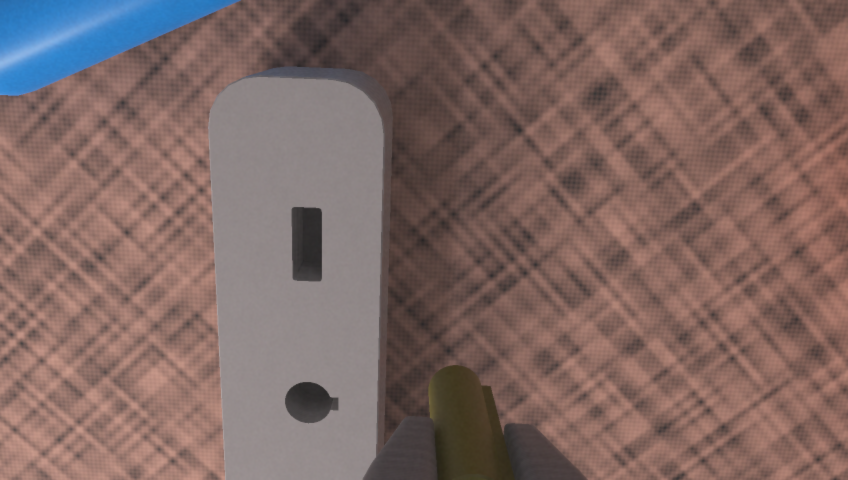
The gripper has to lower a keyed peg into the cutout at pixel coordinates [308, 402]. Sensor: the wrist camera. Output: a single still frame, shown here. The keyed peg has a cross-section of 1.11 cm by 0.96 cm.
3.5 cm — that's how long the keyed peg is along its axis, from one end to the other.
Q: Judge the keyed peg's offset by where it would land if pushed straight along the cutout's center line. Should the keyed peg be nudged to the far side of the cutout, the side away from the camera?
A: Yes

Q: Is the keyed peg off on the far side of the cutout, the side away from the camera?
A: No

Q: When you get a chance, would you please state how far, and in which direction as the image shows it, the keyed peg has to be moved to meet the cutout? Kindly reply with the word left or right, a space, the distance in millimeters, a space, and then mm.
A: left 28.4 mm

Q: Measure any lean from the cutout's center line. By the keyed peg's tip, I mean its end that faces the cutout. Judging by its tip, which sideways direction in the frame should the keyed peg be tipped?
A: Right

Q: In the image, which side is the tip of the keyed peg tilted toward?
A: Left

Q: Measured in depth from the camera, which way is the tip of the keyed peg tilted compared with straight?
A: Away from the camera

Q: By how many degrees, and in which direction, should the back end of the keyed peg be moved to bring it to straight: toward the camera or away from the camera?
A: 3°, away from the camera

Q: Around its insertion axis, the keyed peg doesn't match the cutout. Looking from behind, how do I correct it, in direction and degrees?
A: Counter-clockwise by 3°

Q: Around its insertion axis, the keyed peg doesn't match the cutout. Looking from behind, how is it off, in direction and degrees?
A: Clockwise by 3°
